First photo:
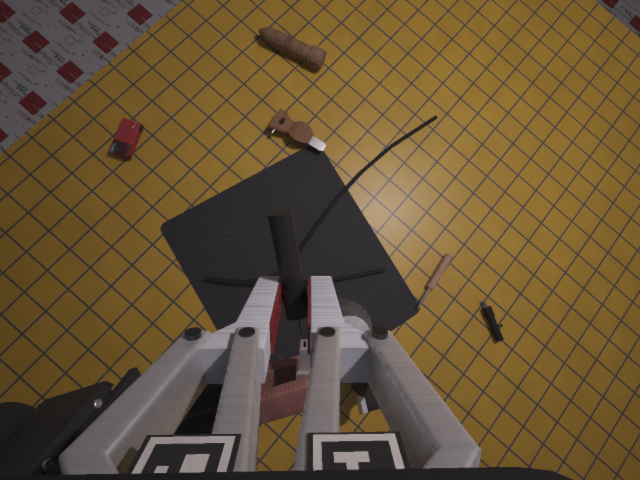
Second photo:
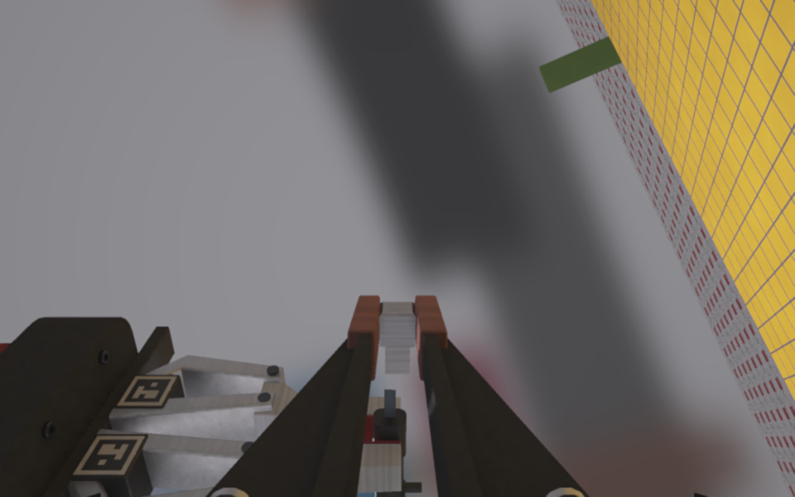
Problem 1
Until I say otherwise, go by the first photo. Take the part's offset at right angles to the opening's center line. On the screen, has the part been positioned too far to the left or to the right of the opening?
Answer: It has been positioned too far to the left.
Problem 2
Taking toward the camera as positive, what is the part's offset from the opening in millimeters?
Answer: 2 mm
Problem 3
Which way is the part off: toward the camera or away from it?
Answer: Toward the camera, 2 mm.
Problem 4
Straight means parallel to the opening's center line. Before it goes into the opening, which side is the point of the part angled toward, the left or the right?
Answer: It's angled toward the right.
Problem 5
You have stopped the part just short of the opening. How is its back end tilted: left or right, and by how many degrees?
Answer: Left, 9.0°
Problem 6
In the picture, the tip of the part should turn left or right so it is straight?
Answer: left
